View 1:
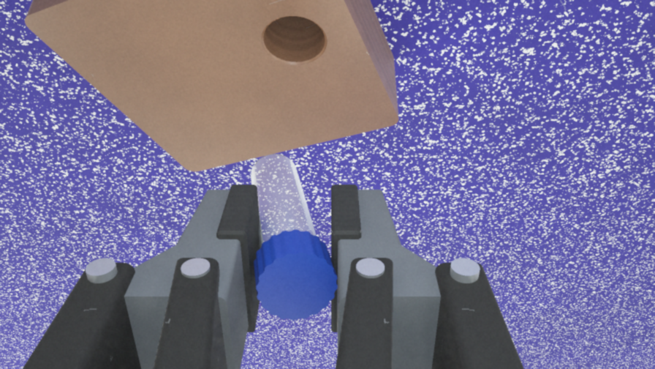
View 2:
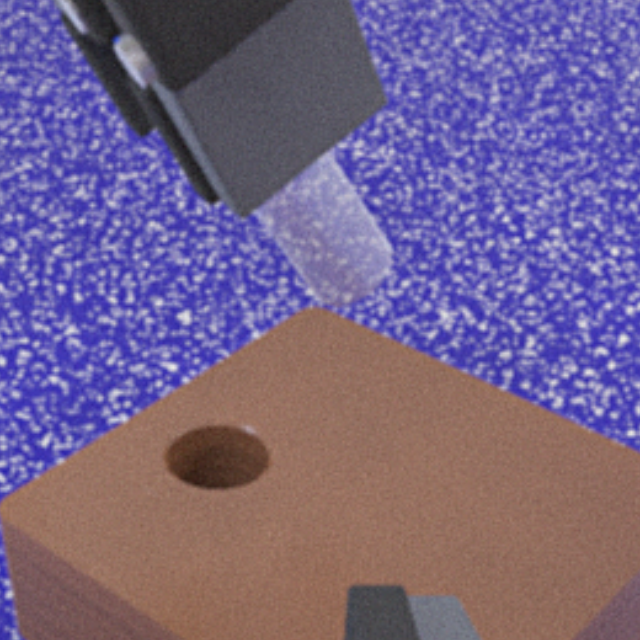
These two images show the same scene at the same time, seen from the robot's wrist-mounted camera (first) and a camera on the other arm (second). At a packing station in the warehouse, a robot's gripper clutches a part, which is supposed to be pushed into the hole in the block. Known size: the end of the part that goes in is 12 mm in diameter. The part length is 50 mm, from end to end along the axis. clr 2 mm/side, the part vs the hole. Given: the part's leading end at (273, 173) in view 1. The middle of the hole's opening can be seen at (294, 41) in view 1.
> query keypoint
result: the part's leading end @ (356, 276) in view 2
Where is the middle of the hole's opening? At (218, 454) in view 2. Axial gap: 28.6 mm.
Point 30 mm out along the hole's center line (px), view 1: (289, 134)
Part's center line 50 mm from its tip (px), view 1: (297, 286)
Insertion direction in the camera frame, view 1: [0.00, -0.85, 0.52]
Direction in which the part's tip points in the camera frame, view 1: [-0.18, -0.44, 0.88]
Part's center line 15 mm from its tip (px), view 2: (301, 196)
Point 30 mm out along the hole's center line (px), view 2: (217, 281)
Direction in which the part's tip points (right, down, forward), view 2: [0.56, 0.54, 0.63]
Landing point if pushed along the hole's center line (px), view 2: (342, 439)
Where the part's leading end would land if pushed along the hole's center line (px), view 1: (279, 90)
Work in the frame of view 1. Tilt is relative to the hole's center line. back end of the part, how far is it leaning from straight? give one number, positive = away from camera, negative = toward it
-33°
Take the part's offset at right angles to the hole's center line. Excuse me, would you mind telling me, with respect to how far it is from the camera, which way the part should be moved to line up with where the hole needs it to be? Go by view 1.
Nearer the camera
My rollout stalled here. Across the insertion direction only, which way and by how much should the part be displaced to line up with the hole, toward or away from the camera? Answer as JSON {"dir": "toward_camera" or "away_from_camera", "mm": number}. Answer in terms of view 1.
{"dir": "toward_camera", "mm": 19.3}
